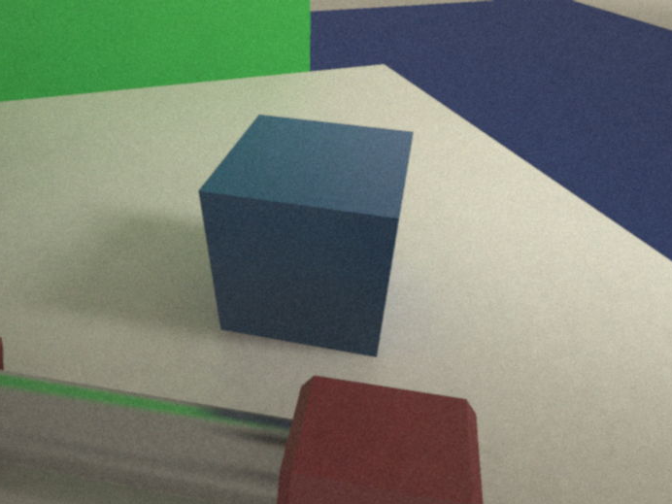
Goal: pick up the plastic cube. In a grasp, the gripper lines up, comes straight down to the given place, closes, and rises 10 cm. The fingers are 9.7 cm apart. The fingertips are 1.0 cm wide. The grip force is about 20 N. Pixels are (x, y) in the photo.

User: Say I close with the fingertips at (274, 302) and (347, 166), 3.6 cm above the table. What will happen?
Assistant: It's held firmly, and lifts cleanly.
